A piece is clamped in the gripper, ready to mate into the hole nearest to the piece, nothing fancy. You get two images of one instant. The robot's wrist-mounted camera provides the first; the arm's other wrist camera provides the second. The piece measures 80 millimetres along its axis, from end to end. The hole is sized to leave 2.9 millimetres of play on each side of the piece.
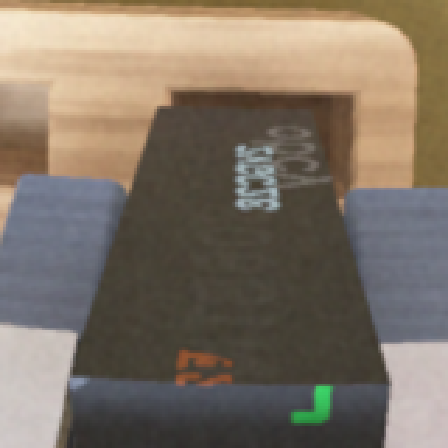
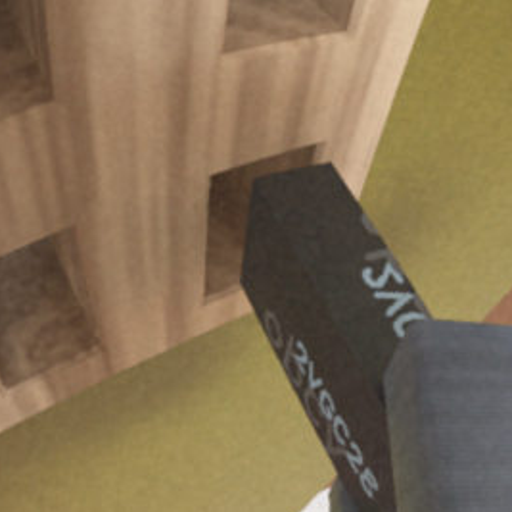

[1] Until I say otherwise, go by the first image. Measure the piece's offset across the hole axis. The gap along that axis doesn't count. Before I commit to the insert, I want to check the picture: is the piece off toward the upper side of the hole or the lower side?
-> It's off toward the upper side in the picture.

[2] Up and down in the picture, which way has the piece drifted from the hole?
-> Up

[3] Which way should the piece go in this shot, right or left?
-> It should go right.

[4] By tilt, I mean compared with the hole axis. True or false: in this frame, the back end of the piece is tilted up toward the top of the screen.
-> False

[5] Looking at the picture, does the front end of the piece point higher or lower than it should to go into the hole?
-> higher
